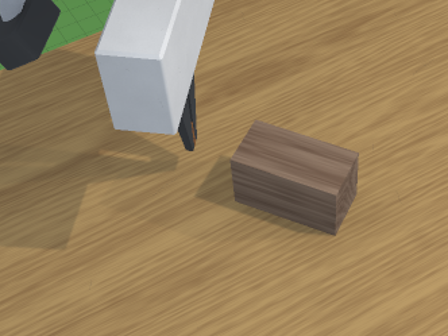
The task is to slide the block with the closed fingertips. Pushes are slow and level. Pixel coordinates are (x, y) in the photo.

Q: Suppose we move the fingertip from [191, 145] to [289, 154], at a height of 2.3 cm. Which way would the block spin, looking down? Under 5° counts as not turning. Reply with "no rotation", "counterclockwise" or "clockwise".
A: clockwise

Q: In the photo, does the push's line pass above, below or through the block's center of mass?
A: Above it

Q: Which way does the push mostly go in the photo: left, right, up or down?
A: right
